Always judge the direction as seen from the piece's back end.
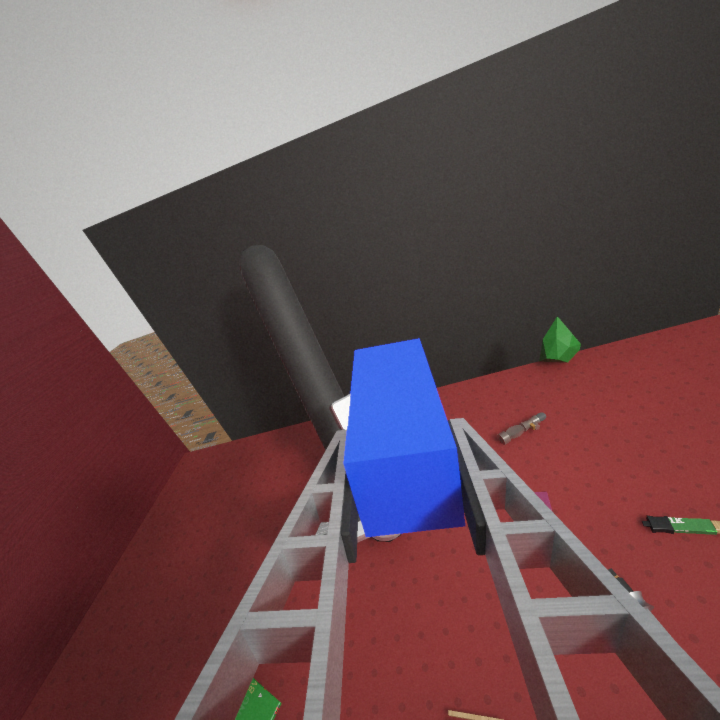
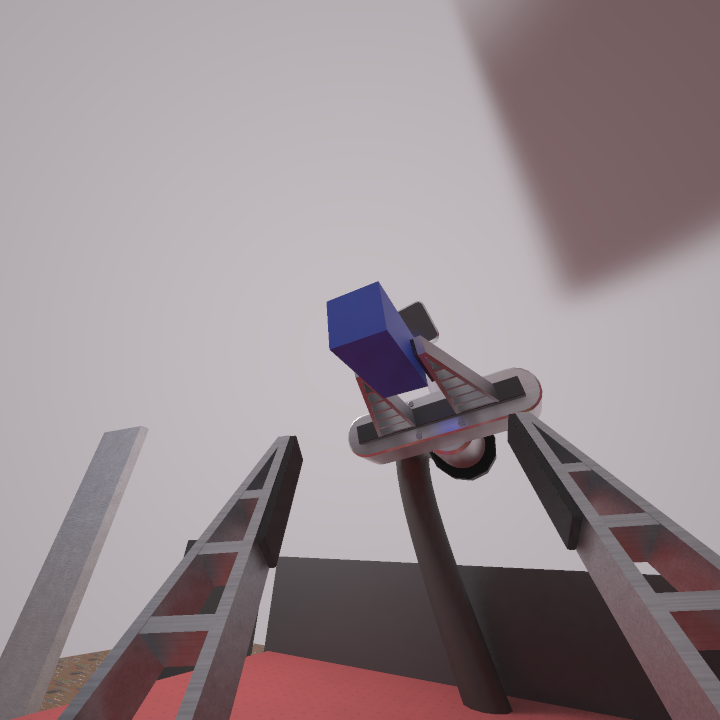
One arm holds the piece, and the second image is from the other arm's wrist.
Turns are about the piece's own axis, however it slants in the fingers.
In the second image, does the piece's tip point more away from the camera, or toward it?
Toward
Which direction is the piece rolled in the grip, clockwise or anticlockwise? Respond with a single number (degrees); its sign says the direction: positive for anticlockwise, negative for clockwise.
3
